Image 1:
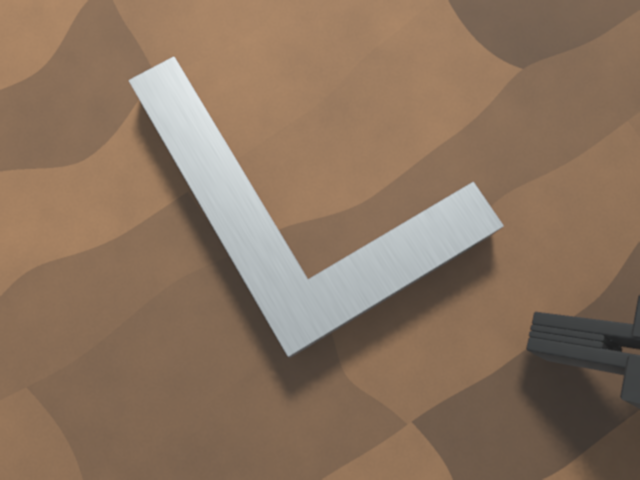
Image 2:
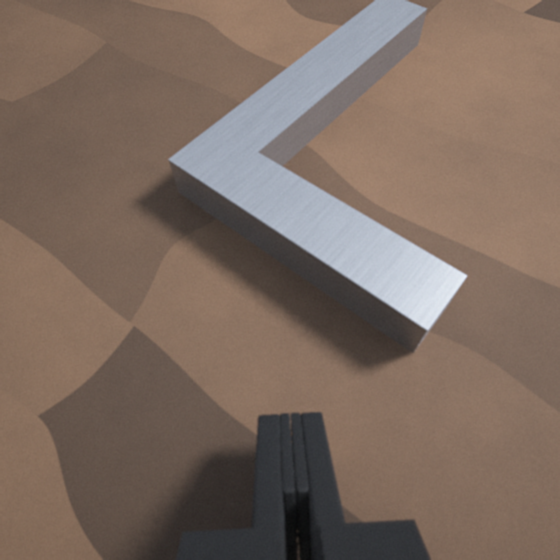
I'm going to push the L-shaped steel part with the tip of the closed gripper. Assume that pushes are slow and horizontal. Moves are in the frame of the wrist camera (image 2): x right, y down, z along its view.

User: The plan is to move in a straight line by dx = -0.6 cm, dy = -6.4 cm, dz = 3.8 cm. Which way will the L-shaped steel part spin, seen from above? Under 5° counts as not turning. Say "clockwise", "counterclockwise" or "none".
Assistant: none

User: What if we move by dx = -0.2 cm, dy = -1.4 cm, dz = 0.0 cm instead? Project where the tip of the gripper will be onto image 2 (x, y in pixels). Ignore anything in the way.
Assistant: (285, 391)

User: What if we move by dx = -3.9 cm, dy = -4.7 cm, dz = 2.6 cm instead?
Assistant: (164, 264)
